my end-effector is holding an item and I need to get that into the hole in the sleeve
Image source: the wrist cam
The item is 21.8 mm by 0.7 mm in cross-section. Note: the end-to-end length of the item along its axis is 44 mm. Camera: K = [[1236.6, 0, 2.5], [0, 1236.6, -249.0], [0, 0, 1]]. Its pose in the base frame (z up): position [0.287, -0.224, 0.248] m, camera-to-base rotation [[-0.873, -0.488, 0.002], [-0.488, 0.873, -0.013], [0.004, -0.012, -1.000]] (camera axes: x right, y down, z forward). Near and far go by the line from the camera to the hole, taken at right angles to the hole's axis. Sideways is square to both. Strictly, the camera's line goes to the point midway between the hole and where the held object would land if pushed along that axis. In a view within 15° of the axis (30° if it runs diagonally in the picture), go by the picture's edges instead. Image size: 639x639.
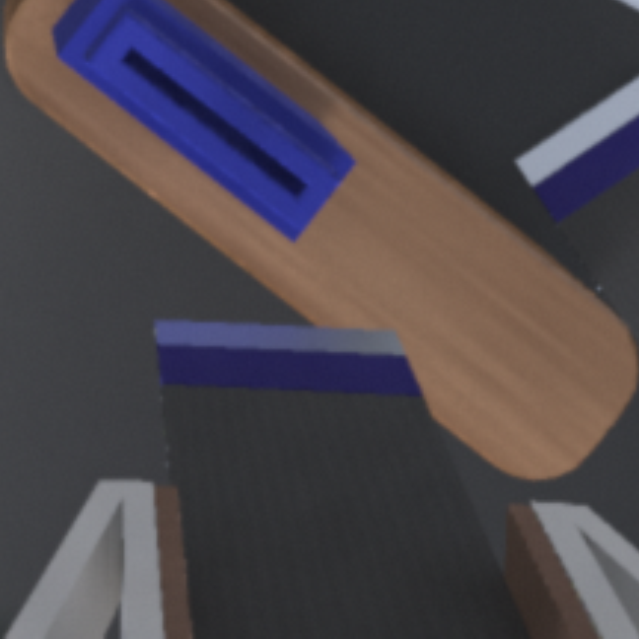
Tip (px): (274, 328)
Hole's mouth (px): (215, 123)
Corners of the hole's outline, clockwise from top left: (132, 47), (308, 185), (298, 199), (121, 60)
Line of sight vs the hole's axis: 18.6°
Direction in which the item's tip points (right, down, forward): [0.08, -0.07, 0.99]
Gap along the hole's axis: 13 mm
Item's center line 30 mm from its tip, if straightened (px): (373, 529)
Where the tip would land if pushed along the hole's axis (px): (246, 273)
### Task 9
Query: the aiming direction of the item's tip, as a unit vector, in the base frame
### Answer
[-0.03, -0.11, -0.99]
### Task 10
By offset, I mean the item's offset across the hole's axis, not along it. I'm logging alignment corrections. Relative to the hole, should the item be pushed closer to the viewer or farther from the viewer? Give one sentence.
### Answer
It should be pushed closer to the viewer.
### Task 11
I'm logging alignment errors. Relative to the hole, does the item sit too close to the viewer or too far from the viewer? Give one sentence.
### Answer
It sits too far from the viewer.
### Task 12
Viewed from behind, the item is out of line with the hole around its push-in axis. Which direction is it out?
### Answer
Counterclockwise
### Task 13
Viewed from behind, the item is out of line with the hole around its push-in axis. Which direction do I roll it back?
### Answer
Clockwise
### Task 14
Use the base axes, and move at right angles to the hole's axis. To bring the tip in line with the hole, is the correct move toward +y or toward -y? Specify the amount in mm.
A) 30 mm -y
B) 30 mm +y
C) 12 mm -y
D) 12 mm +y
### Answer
C
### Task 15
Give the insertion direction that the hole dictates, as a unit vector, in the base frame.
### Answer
[0.00, 0.00, -1.00]
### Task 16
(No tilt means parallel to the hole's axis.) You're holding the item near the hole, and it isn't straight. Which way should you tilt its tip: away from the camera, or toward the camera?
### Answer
away
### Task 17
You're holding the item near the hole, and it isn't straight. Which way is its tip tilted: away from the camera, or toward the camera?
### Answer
toward
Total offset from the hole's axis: 16 mm
